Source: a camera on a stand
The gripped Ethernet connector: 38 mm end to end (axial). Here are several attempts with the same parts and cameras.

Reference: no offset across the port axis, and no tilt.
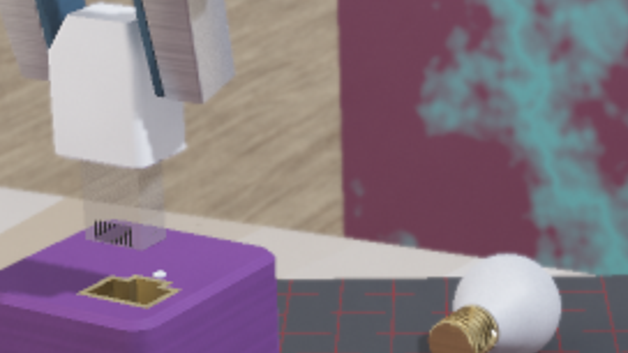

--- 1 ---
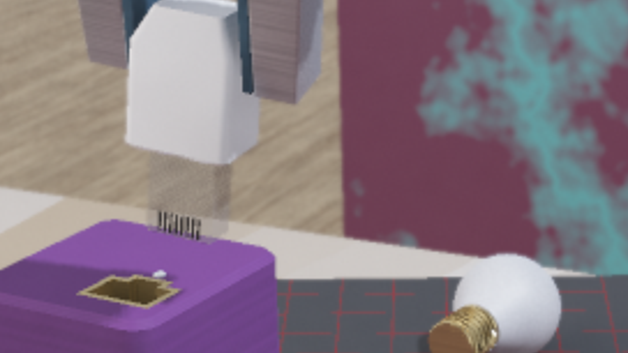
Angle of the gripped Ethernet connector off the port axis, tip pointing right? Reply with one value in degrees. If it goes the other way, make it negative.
-5.4

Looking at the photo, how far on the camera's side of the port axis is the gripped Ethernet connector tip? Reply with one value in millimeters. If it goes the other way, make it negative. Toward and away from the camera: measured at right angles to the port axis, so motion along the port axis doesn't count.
5.3
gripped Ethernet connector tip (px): (187, 231)
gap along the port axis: 12.0 mm

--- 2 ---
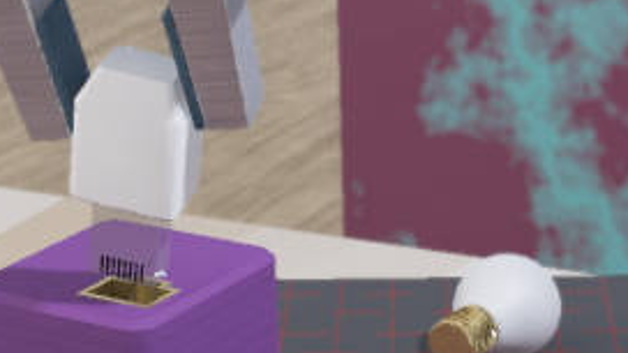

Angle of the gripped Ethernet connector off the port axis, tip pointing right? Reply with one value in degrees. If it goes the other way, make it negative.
-6.6

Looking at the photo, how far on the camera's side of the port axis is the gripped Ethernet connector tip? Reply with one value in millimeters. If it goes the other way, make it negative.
0.0
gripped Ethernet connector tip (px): (128, 270)
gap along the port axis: 3.7 mm

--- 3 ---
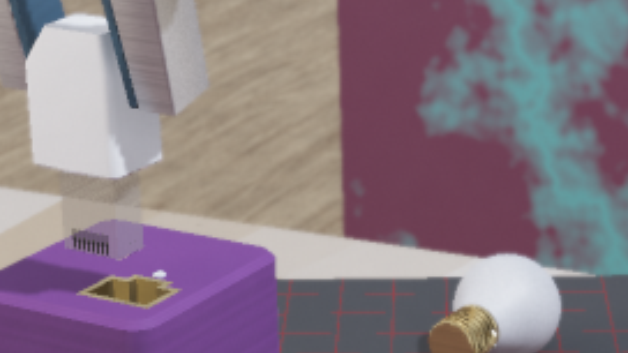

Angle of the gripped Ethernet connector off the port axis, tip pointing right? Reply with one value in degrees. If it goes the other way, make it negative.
0.4

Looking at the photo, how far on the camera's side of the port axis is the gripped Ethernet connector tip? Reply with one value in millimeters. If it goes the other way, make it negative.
-2.9
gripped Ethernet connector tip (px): (104, 248)
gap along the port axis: 6.9 mm

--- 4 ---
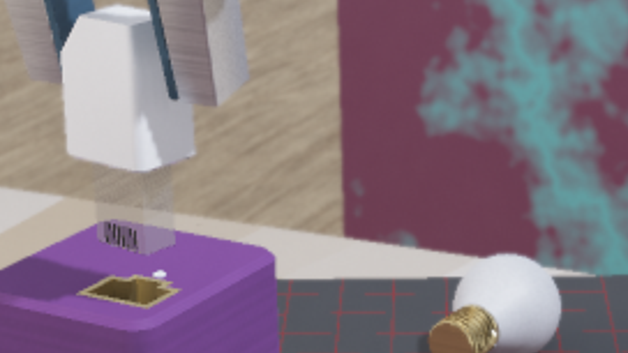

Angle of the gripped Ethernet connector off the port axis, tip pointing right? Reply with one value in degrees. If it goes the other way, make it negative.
-0.1

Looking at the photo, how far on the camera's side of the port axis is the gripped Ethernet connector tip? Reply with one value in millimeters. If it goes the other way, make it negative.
1.3
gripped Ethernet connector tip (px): (136, 243)
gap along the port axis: 8.9 mm

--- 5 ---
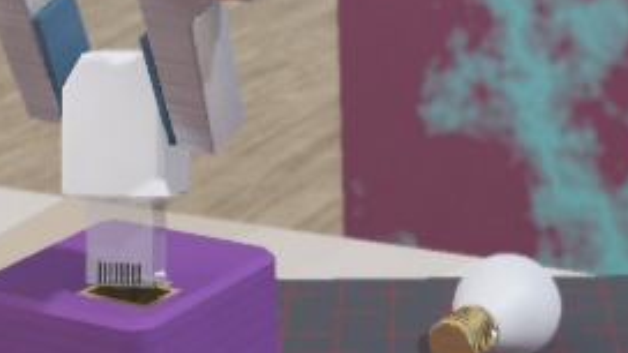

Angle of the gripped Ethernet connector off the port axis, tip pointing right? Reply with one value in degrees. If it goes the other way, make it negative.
-3.1

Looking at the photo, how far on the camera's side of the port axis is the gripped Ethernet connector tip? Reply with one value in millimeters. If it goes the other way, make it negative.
0.0
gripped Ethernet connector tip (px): (127, 284)
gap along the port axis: 1.4 mm

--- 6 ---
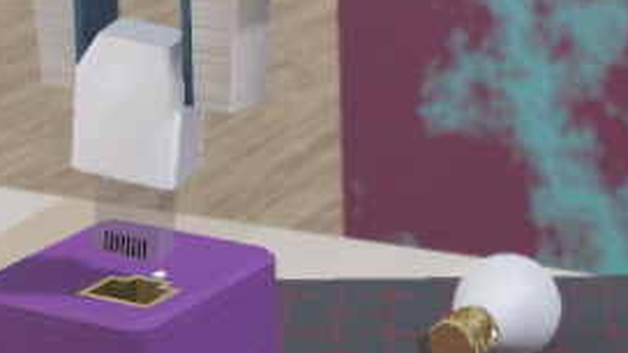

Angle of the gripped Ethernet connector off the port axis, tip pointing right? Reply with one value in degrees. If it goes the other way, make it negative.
-5.7

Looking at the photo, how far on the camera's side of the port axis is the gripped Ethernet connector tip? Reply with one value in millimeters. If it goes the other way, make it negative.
-1.1
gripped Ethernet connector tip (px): (133, 249)
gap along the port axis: 7.0 mm

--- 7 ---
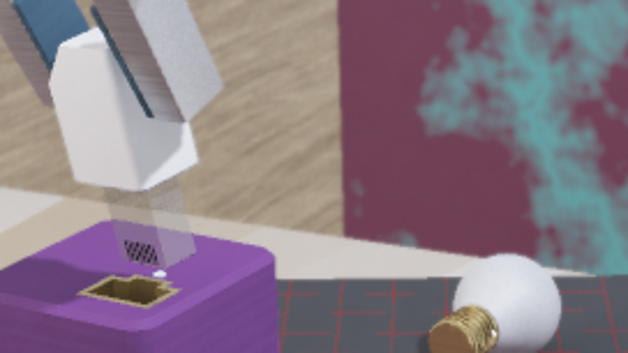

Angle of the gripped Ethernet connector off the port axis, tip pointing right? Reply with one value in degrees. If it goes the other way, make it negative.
10.9

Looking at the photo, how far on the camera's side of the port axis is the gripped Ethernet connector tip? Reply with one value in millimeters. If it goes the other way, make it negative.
1.4
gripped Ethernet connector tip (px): (159, 256)
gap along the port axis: 6.4 mm
